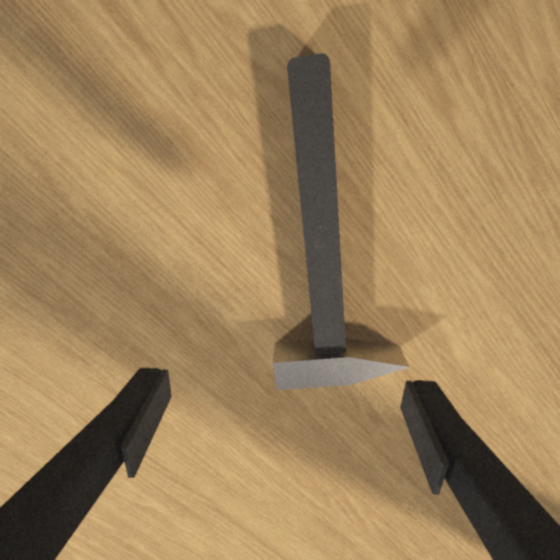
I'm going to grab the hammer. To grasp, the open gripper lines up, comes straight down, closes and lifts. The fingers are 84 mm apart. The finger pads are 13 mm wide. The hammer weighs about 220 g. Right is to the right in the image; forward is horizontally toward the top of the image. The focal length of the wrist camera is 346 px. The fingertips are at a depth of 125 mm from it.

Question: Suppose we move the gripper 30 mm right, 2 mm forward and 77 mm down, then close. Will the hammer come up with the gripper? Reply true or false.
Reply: true

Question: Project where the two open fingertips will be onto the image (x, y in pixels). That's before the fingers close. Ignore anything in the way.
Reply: [268, 288] and [419, 294]

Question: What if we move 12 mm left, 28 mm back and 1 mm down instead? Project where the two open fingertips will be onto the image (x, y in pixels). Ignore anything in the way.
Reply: [151, 435] and [360, 446]

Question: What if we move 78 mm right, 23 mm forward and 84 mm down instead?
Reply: [355, 250] and [509, 255]

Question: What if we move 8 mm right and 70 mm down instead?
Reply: [226, 297] and [380, 303]

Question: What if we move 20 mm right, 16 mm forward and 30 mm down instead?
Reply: [234, 306] and [435, 314]

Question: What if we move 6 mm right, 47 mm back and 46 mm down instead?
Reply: [221, 393] and [377, 401]

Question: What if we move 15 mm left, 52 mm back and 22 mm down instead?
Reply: [169, 435] and [343, 444]

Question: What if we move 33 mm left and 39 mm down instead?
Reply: [128, 324] and [307, 332]
